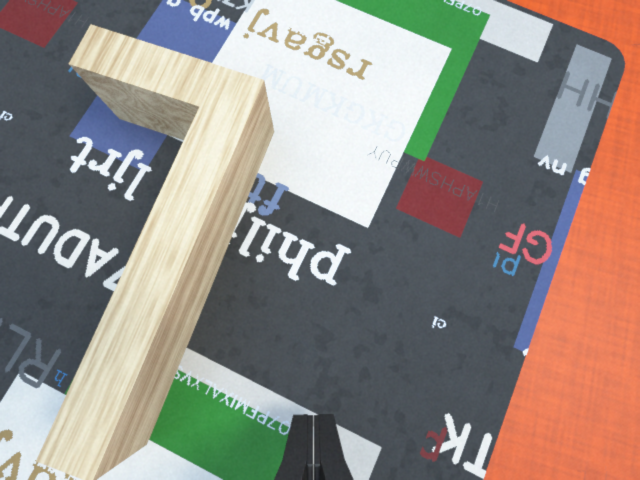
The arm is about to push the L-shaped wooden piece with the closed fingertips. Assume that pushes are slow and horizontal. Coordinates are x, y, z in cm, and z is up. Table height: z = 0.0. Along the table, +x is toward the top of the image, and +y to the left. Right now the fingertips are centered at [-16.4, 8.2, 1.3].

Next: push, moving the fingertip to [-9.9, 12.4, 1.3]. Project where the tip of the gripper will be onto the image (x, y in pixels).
[188, 212]

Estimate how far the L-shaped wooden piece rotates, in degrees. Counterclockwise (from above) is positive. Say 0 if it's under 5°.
0

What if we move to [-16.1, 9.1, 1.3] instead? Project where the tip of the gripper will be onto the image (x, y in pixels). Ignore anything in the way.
[283, 413]

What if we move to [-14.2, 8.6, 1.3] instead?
[299, 347]

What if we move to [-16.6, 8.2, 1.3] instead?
[313, 431]

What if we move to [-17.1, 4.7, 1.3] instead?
[433, 450]

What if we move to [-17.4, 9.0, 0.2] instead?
[288, 453]

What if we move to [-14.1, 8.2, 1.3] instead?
[313, 345]
